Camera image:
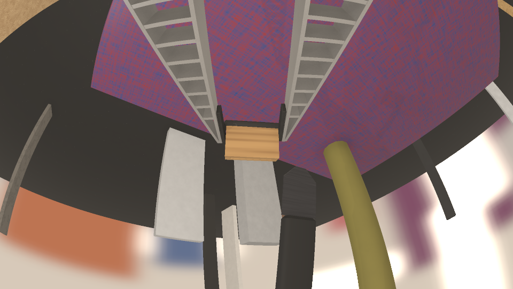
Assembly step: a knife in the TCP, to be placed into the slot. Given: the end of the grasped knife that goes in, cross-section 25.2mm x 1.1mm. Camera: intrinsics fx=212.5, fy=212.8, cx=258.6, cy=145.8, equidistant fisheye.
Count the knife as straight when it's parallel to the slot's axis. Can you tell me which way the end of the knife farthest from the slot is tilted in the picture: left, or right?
Left
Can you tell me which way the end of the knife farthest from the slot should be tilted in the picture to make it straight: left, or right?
Right
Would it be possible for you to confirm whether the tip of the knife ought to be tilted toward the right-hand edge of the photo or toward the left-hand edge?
It ought to be tilted toward the left-hand edge.
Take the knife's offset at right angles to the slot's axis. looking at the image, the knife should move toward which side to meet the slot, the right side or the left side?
the left side
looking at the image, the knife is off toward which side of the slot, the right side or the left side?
the right side
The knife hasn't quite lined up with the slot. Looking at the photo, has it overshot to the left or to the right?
It has overshot to the right.
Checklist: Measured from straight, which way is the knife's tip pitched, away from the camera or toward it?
The tip is pitched 10.9° away from the camera.
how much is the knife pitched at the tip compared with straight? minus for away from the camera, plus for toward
-10.9°
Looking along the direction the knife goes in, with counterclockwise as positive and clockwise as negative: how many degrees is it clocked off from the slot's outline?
-18.3°
